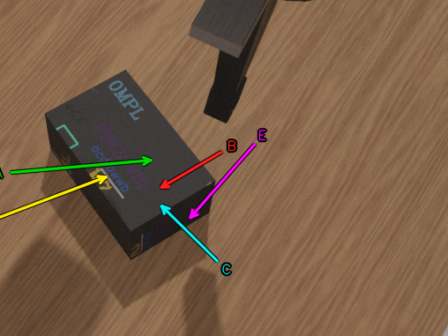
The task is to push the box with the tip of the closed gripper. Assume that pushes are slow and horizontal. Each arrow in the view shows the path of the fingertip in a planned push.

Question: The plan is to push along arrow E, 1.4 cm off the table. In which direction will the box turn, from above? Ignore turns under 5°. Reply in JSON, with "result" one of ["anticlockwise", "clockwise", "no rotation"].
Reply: {"result": "clockwise"}
